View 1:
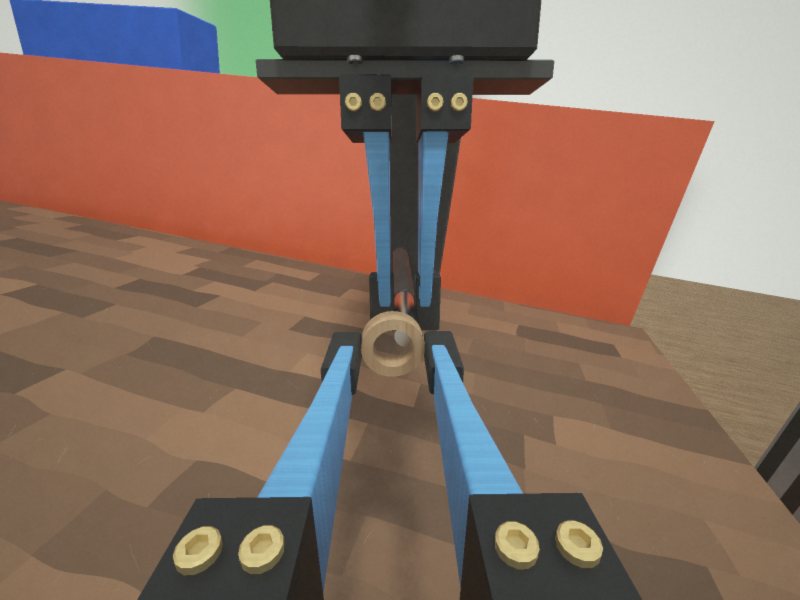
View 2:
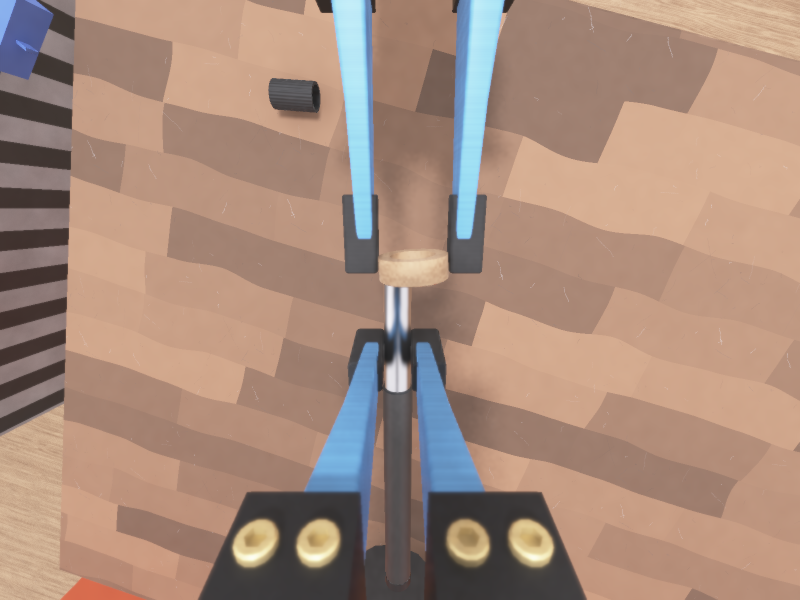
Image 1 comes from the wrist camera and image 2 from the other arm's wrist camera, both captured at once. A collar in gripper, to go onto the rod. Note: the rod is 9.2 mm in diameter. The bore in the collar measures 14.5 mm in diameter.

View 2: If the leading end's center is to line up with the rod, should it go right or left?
left
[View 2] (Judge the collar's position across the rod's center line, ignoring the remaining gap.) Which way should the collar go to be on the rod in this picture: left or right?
left
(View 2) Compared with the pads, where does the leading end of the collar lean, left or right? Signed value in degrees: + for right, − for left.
4
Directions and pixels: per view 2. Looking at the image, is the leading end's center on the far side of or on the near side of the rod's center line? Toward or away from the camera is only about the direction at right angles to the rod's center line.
far side
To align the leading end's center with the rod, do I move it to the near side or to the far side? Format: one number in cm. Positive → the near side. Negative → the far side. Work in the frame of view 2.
0.08
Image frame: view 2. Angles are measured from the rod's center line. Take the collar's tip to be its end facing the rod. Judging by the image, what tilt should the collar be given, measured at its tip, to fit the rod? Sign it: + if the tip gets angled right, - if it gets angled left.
-4°
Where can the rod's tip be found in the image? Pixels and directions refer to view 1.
[406, 336]
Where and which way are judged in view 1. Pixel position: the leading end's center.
[392, 338]
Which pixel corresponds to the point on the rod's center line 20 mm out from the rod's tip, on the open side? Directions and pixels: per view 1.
[408, 363]
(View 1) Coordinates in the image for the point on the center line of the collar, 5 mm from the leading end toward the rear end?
[392, 345]
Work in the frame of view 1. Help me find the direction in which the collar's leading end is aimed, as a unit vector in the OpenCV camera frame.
[-0.08, -0.35, 0.93]
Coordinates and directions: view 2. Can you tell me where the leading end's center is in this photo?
[413, 278]
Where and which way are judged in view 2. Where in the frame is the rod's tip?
[397, 281]
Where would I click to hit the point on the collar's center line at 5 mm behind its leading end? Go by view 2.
[413, 263]
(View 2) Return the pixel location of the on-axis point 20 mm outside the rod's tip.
[397, 218]
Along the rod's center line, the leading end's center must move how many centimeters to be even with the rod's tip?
0.08 cm
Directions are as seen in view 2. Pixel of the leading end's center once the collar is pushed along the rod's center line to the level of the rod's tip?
[413, 280]
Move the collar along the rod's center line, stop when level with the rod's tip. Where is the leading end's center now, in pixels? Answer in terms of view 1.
[392, 337]
